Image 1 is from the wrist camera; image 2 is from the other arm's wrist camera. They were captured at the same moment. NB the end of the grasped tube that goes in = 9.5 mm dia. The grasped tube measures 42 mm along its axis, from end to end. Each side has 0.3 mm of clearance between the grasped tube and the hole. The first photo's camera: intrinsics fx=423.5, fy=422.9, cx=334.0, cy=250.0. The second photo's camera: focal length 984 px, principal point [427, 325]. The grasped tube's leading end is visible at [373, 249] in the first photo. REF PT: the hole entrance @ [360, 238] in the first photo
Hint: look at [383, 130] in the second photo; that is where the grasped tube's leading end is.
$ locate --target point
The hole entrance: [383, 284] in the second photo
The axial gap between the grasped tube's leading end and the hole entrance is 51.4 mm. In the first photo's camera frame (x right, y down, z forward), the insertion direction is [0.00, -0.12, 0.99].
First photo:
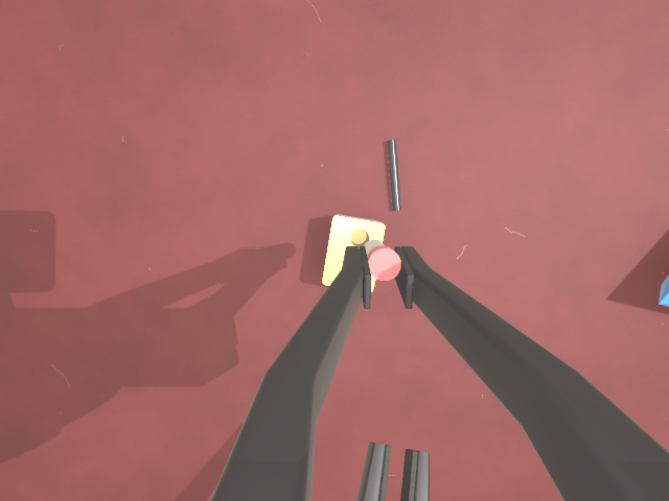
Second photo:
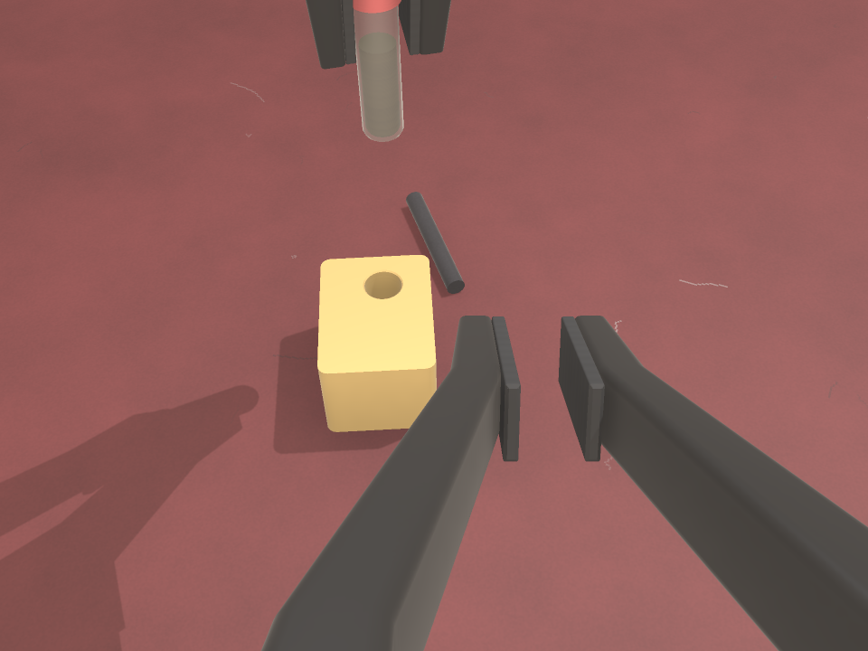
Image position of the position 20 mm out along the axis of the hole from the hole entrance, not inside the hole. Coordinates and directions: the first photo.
[362, 242]

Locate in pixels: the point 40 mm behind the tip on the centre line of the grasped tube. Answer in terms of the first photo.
[384, 263]

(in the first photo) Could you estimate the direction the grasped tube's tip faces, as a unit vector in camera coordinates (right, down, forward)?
[0.00, -0.12, 0.99]

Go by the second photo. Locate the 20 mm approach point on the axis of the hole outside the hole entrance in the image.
[378, 230]

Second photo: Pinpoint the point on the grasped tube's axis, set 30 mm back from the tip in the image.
[375, 14]

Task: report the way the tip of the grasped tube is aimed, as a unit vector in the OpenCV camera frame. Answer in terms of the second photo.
[0.02, 0.65, 0.76]

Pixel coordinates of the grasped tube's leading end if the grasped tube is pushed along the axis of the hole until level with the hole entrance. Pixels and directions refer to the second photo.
[393, 282]

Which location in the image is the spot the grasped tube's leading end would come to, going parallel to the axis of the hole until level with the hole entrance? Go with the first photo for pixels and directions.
[365, 238]

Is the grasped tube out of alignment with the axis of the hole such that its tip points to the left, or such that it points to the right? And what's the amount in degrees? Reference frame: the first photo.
0.0°

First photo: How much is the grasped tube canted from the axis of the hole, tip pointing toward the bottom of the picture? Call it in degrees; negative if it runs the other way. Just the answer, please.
-0.1

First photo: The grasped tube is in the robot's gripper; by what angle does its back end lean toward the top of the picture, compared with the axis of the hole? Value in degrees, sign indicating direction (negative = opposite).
-0.1

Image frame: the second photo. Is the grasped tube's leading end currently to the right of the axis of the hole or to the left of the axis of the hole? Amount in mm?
Right, 3 mm

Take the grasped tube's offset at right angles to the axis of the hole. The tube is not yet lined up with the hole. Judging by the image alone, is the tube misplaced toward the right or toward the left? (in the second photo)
Toward the right
